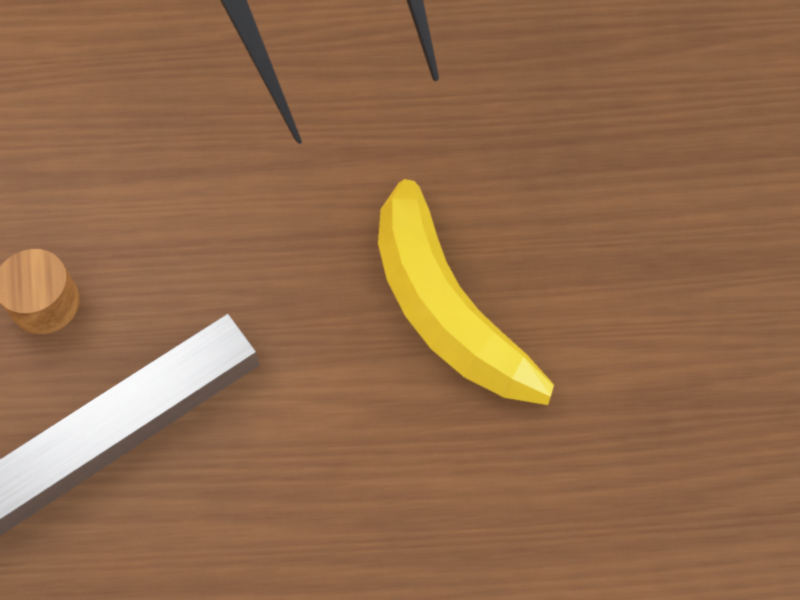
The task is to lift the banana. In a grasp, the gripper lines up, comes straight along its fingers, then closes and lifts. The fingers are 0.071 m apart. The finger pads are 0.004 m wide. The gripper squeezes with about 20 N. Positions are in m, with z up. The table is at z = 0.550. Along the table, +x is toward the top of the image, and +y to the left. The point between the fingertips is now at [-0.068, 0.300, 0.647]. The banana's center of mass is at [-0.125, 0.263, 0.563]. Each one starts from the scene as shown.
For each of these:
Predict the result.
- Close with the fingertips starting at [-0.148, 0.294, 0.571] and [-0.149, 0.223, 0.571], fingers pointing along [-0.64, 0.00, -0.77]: It slips out of the fingers as they lift.
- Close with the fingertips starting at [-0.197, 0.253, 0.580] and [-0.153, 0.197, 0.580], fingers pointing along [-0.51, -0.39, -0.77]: The fingers miss it, and close on air.
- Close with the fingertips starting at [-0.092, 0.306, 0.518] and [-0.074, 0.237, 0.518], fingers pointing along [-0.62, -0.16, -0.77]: A finger hits the table on the way in.
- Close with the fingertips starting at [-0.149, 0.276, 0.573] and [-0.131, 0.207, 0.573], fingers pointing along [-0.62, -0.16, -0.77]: It slips out of the fingers as they lift.
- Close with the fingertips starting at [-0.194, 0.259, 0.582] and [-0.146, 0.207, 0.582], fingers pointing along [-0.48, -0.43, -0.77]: The fingers miss it, and close on air.
